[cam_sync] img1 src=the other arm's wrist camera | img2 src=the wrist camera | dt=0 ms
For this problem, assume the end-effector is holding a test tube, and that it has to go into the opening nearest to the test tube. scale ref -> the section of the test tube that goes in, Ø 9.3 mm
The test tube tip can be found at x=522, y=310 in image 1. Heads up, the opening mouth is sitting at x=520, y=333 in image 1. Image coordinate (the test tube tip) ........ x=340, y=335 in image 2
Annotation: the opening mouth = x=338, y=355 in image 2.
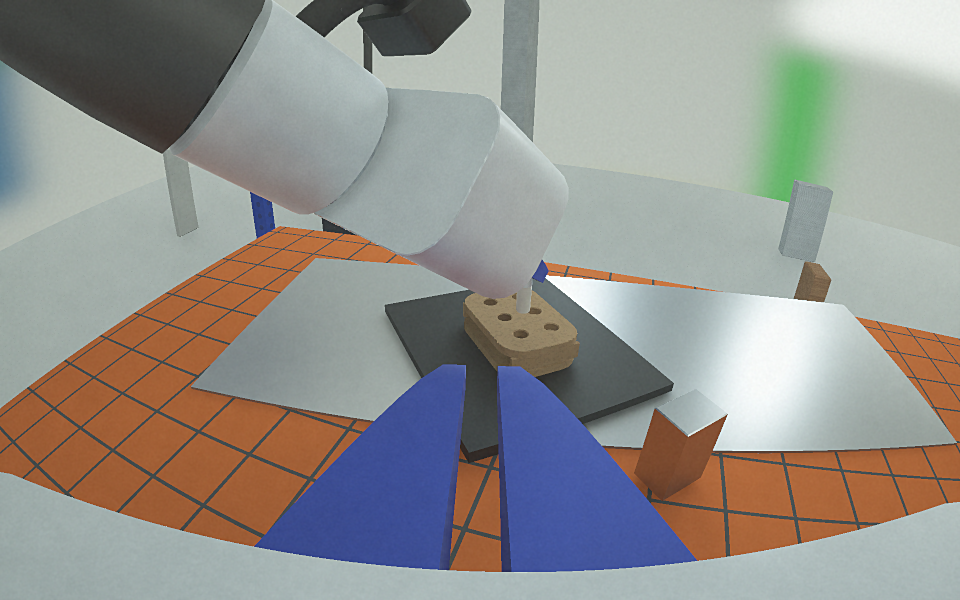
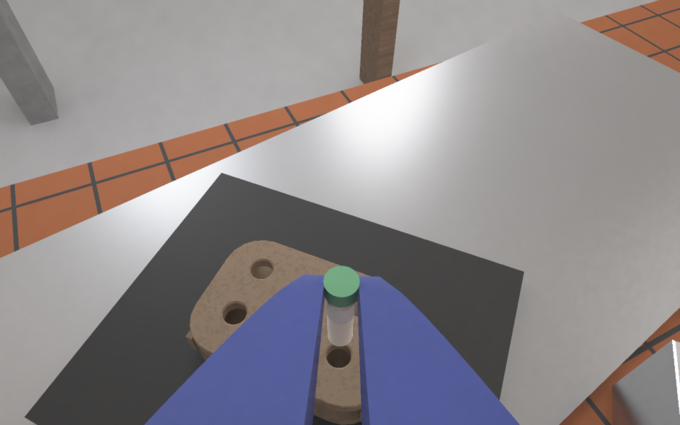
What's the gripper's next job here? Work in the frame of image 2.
It's lined up and straight, so push it straight in.
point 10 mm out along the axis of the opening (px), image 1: x=521, y=320
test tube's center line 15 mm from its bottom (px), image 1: x=524, y=289
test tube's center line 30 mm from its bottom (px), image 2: x=341, y=295
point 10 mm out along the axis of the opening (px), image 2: x=339, y=344
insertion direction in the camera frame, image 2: [-0.01, 0.64, 0.77]
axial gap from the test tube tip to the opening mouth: 18.0 mm
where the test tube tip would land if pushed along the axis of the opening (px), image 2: x=339, y=355
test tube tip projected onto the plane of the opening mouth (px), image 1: x=520, y=333
